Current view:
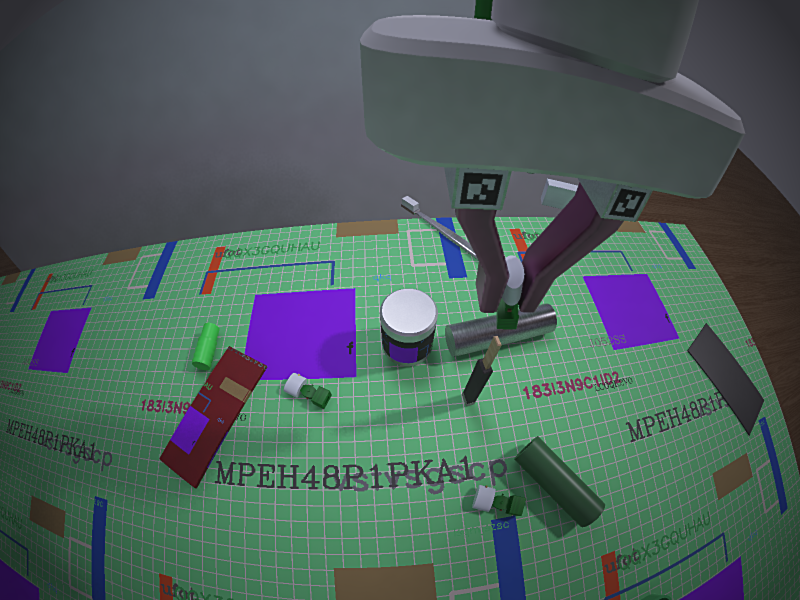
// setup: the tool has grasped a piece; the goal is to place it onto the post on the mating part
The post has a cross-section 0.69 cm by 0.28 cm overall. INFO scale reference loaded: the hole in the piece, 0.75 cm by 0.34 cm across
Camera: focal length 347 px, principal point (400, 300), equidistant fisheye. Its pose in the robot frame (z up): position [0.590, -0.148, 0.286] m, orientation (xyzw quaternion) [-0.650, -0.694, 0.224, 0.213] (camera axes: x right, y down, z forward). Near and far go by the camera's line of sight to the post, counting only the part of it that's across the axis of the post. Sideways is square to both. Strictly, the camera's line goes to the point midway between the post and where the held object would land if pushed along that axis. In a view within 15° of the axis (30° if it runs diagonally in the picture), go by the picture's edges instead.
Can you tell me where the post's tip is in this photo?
(497, 340)

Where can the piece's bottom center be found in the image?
(506, 317)

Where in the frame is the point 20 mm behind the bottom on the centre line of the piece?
(509, 296)

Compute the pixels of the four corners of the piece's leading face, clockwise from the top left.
(496, 306), (515, 306), (516, 329), (496, 329)

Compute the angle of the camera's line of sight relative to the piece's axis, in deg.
33

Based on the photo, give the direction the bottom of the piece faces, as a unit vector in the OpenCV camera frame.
[0.17, 0.58, 0.80]

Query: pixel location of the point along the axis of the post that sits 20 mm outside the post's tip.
(506, 322)

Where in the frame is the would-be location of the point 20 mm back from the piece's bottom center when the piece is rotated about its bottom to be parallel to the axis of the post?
(516, 295)

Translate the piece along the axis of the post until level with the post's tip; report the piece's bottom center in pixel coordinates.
(495, 340)

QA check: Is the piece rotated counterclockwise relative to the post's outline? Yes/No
No

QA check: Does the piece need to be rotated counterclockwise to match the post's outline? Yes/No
Yes

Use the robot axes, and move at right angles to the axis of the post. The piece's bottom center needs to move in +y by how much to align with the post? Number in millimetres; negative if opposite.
2

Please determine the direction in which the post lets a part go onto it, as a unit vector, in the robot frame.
[0.00, 0.00, -1.00]

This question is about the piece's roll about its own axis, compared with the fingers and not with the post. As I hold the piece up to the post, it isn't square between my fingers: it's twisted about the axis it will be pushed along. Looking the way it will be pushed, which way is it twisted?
Clockwise

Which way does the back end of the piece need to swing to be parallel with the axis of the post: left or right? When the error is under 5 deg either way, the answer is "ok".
right

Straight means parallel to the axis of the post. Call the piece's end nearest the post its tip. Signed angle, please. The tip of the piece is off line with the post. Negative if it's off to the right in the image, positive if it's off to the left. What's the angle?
-9°

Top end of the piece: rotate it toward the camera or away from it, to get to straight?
Away

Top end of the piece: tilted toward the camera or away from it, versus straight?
Toward

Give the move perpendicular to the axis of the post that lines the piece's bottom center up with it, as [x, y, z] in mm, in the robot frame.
[-0.4, 1.6, 0.0]

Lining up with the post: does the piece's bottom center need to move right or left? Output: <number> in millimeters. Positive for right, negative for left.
1

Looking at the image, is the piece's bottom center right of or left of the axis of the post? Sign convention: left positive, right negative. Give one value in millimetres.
1

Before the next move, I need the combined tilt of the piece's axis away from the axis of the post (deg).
10
